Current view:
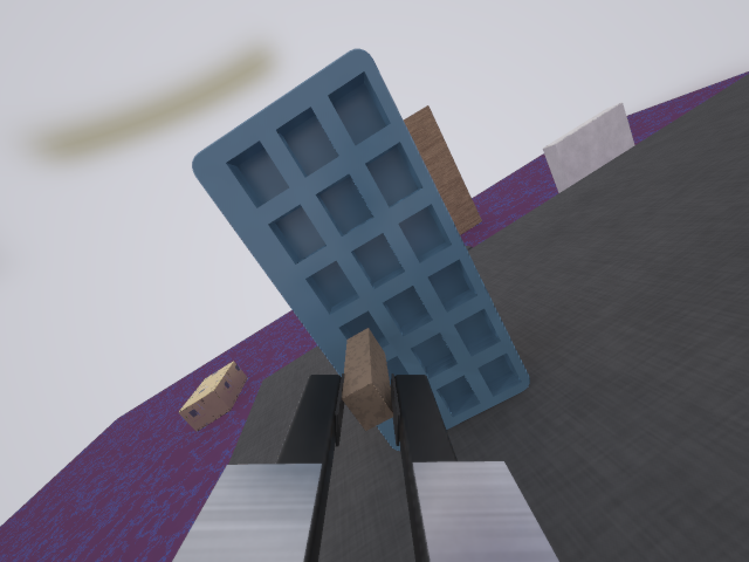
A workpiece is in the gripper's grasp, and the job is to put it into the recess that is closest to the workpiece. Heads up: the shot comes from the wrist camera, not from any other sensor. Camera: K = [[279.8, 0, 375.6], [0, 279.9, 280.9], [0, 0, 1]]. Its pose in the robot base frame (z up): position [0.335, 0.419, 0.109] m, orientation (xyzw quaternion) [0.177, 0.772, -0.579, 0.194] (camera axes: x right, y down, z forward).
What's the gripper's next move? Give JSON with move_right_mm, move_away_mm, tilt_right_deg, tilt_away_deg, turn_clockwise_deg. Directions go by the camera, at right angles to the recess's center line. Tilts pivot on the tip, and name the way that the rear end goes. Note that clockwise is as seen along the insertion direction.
{"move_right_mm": -0.9, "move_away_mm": -1.6, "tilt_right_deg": 0, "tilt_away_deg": 0, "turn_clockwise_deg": 0}

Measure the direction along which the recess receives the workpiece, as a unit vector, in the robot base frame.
[0.00, -1.00, 0.00]

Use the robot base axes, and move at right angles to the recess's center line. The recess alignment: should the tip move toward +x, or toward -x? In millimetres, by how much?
0.0 mm

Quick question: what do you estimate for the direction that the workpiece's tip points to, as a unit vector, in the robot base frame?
[0.00, -1.00, 0.01]

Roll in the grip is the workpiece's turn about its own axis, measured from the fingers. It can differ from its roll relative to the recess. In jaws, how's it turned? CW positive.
-31°

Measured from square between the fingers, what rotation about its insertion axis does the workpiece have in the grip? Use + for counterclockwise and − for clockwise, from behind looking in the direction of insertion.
31°

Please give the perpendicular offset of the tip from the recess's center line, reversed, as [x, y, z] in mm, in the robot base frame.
[0.0, 0.0, 1.8]
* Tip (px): (366, 346)
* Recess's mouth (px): (364, 335)
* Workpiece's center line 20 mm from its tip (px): (367, 368)
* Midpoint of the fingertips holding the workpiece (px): (367, 386)
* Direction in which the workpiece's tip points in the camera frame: [-0.05, -0.27, 0.96]
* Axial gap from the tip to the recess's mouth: 9.1 mm
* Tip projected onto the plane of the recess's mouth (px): (366, 338)
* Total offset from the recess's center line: 1.8 mm
